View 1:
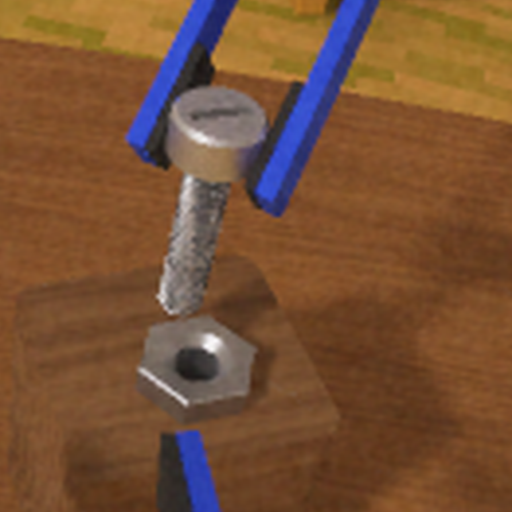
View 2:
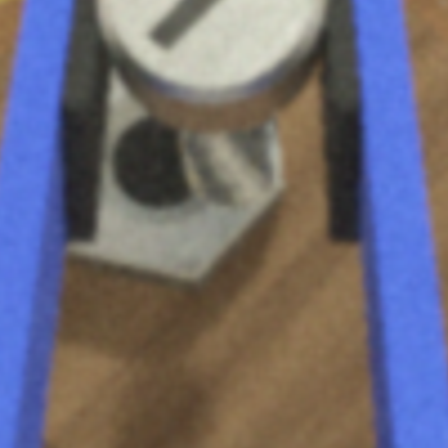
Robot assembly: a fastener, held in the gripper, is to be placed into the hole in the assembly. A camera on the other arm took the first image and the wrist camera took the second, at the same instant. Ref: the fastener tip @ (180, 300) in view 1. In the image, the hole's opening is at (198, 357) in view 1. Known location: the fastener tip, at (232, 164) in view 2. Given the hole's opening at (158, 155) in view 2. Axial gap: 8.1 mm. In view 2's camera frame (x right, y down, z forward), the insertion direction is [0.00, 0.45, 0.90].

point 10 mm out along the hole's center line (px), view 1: (206, 318)
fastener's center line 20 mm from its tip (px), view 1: (198, 217)
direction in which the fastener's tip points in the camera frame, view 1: [-0.06, 0.67, 0.74]
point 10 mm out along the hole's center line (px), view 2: (154, 121)
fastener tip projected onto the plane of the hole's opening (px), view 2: (233, 190)
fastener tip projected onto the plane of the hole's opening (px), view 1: (174, 331)
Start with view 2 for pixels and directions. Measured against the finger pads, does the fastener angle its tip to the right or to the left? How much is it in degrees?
2° right
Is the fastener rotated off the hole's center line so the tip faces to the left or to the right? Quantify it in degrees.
2° right
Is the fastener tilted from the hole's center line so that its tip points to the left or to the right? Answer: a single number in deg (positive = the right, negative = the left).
+2
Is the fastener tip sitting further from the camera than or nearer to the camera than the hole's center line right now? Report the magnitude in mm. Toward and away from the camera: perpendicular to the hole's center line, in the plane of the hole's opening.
3.6 mm nearer
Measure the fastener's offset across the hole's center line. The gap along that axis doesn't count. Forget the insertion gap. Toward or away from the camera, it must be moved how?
Away from the camera
